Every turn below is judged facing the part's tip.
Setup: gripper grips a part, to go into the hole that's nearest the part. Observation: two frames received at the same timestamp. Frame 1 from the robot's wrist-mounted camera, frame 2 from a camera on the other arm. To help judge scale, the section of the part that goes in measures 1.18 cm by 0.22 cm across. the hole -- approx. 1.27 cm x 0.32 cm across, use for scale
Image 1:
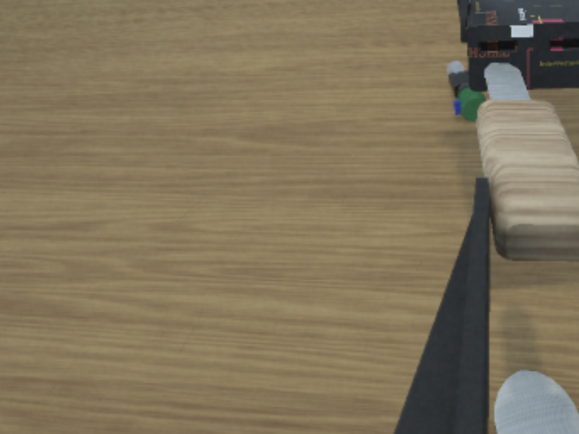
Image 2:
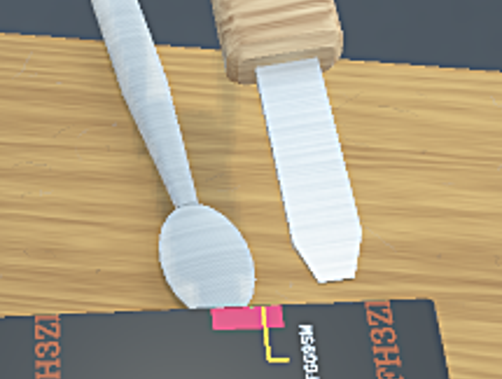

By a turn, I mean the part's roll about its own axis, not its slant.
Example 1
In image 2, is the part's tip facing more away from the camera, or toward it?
Toward

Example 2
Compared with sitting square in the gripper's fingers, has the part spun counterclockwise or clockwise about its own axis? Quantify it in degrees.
Counterclockwise, 5 degrees
